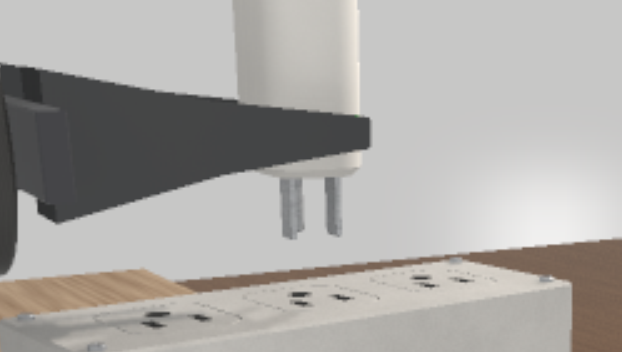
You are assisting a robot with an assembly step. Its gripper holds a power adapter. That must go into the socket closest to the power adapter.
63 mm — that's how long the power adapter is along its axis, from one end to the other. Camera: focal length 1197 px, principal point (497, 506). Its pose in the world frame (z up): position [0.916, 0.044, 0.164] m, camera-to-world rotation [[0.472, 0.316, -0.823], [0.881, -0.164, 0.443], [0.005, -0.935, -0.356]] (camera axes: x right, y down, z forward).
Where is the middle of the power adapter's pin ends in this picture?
(304, 233)

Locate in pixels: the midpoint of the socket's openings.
(311, 297)

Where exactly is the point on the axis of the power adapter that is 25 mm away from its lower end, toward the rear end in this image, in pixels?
(300, 136)

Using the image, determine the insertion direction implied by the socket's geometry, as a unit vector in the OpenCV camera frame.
[-0.01, 0.93, 0.36]

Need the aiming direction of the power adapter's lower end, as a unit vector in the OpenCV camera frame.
[-0.02, 0.93, 0.37]

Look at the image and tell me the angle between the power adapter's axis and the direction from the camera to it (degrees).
81

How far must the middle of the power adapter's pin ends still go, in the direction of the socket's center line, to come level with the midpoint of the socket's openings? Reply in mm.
17 mm

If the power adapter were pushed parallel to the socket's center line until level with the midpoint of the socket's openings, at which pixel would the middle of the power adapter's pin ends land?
(307, 298)

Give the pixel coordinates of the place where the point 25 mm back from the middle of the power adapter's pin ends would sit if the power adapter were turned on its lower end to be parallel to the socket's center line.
(299, 136)

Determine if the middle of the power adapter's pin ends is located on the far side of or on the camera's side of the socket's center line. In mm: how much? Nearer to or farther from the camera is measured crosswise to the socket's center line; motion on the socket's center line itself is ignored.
Unclear from this view: probably between 10 mm to the camera's side and 5 mm to the far side. A closer look or another angle would help.

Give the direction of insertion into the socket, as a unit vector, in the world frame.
[0.00, 0.00, -1.00]

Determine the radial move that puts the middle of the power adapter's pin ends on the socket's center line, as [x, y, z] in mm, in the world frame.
[-0.2, 1.0, 0.0]

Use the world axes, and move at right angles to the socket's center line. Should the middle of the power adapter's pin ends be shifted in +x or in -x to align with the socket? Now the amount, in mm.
0 mm

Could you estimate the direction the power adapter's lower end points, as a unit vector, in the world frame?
[-0.02, 0.00, -1.00]

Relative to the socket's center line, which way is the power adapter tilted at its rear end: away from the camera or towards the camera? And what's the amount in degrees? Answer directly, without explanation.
1 degree towards

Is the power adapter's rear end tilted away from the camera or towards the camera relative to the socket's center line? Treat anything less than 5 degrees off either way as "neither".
neither

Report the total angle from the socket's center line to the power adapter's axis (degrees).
1

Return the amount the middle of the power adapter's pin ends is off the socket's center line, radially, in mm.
1
